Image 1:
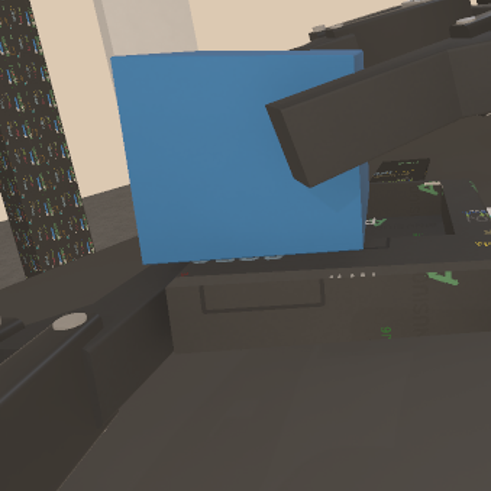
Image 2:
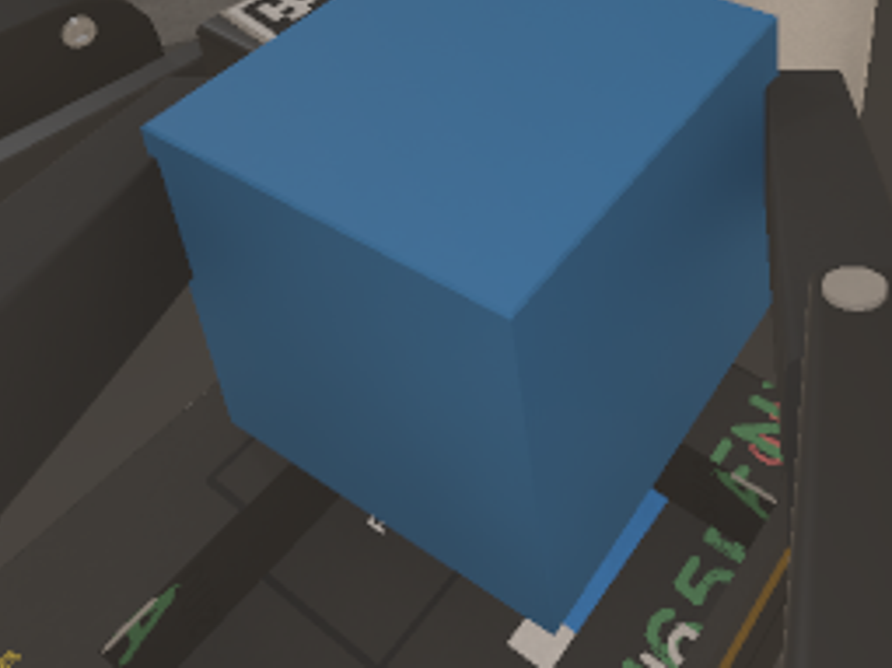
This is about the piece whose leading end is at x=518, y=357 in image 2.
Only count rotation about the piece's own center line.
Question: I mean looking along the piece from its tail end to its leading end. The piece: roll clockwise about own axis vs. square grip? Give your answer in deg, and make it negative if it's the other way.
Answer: 30
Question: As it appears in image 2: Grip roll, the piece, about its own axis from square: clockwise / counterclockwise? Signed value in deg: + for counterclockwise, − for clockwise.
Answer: -30
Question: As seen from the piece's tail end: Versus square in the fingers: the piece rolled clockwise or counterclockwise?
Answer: clockwise
